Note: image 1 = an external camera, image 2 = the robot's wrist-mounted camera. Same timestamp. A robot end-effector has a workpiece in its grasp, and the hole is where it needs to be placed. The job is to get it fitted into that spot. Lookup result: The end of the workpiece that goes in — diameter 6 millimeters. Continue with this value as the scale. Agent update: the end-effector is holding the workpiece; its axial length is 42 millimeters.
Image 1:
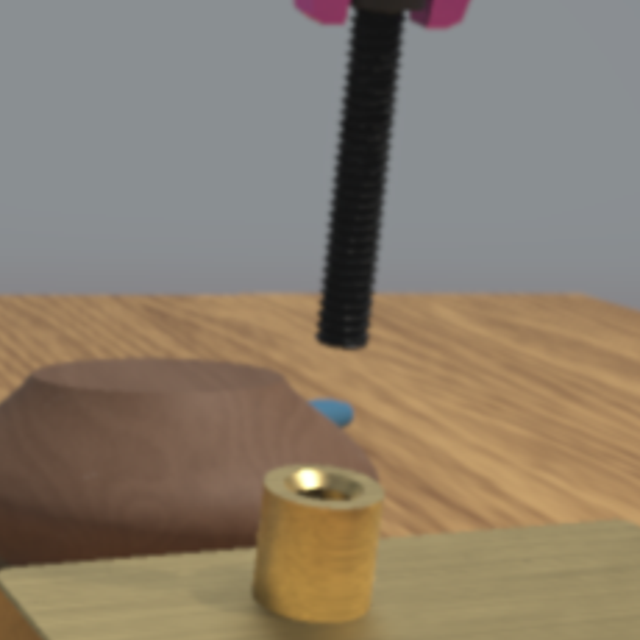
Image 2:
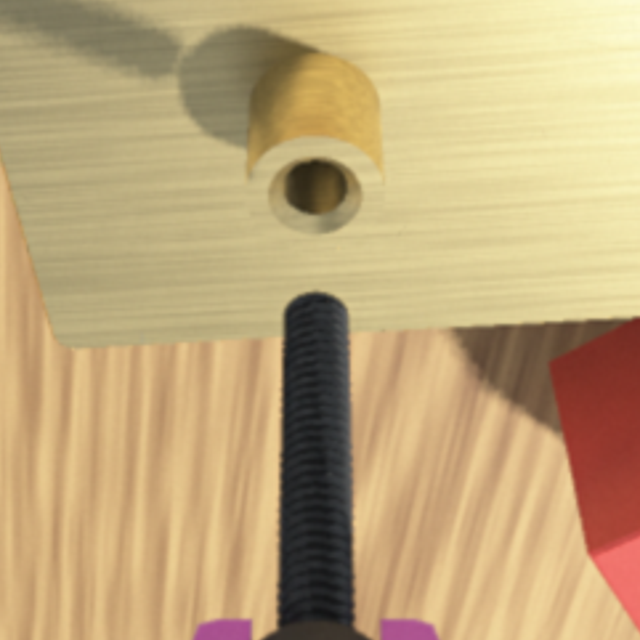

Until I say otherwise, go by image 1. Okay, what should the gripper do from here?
It's lined up and straight, so push it straight in.
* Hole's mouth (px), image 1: (324, 486)
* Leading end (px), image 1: (341, 342)
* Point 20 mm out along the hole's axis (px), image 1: (345, 310)
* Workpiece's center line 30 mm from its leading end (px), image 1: (372, 67)
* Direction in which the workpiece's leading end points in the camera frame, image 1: [-0.10, 0.96, 0.27]
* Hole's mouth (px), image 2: (315, 196)
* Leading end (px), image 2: (316, 315)
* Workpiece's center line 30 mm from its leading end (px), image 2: (316, 586)
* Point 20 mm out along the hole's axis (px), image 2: (316, 342)
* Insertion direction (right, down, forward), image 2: [0.00, -0.80, 0.59]
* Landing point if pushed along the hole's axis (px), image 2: (315, 197)
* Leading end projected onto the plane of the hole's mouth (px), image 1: (324, 486)
